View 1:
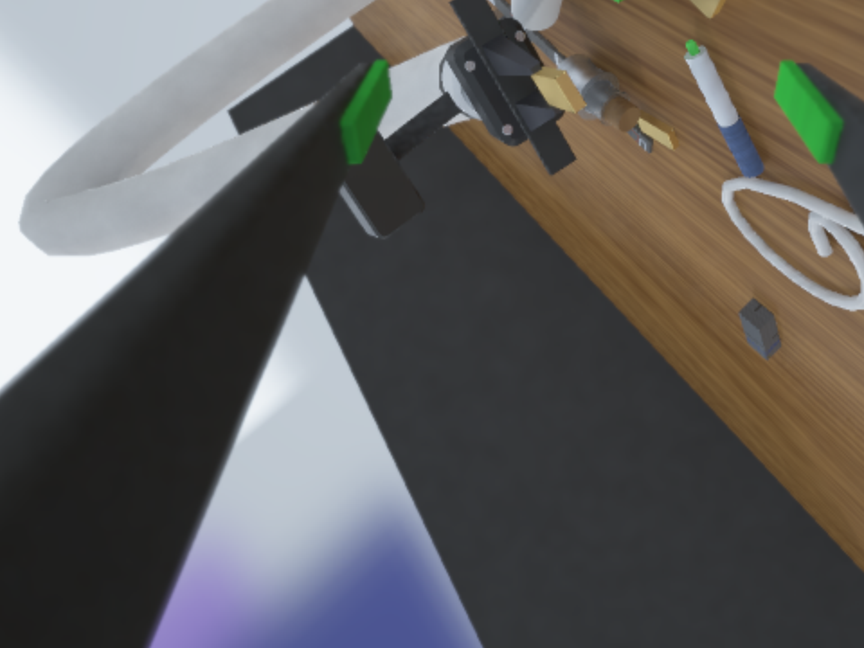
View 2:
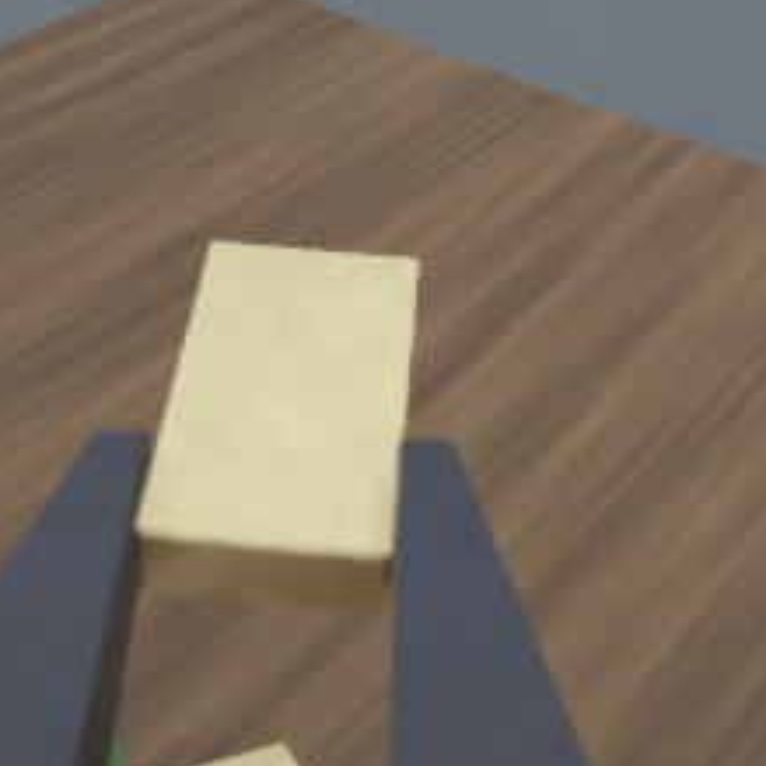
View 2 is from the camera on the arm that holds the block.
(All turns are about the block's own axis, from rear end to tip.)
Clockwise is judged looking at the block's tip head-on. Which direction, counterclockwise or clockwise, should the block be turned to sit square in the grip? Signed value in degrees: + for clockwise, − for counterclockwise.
3
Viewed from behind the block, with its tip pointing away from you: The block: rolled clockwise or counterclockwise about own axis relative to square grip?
Clockwise
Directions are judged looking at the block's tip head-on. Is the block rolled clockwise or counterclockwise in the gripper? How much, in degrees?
Counterclockwise, 3°
